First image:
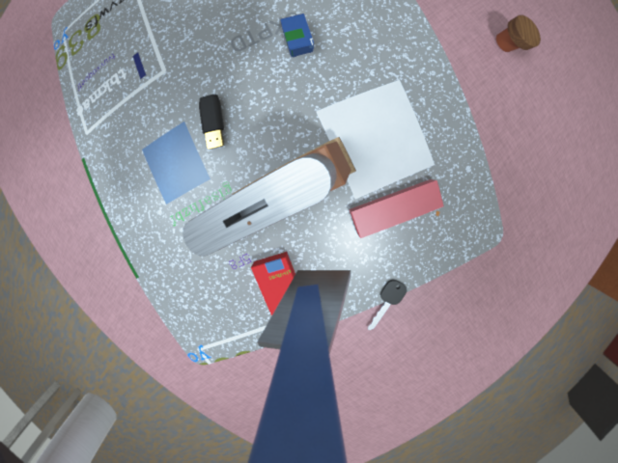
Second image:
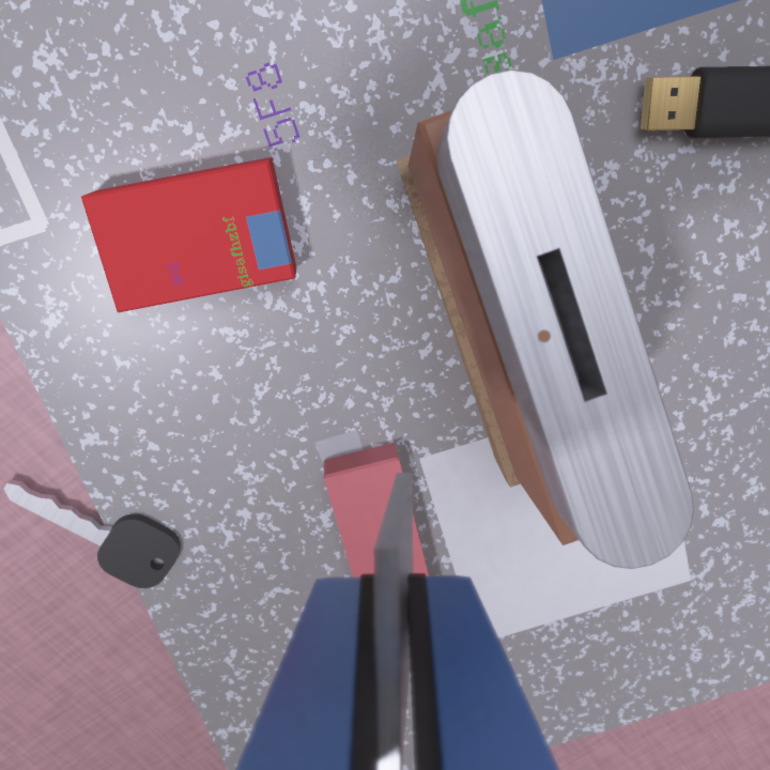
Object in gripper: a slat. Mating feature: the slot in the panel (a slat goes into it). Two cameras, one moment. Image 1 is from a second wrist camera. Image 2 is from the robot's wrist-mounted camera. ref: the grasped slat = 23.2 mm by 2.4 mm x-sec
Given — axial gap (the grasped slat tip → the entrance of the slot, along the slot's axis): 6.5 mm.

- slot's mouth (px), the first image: (244, 213)
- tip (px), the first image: (323, 272)
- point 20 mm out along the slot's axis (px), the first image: (223, 229)
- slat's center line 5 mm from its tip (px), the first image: (321, 278)
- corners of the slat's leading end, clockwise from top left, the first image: (297, 270), (350, 269), (351, 274), (298, 274)
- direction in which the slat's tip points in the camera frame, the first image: [0.26, -0.42, 0.87]
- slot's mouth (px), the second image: (572, 325)
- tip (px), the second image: (405, 545)
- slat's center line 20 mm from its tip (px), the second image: (399, 587)
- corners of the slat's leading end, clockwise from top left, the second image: (396, 472), (412, 472), (413, 618), (398, 618)
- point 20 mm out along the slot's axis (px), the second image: (609, 334)
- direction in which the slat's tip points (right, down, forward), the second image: [0.07, -0.06, 1.00]
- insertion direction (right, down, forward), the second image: [0.00, -0.14, 0.99]
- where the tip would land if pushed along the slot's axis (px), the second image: (404, 532)
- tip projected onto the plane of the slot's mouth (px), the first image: (326, 265)

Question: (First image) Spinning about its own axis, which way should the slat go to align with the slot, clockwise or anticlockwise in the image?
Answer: It should go anticlockwise.

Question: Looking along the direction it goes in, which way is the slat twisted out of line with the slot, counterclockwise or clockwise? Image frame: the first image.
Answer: It's twisted 18.9° clockwise out of line.

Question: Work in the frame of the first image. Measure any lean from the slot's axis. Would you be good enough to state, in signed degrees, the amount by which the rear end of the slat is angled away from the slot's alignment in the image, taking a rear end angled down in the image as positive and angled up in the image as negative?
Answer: +4.7°

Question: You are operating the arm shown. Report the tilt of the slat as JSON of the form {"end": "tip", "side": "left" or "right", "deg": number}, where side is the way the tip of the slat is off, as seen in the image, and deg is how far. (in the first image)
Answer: {"end": "tip", "side": "right", "deg": 3.8}

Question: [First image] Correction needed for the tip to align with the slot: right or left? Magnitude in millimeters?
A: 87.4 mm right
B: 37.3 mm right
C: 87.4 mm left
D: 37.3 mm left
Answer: D

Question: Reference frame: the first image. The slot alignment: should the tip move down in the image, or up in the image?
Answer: up
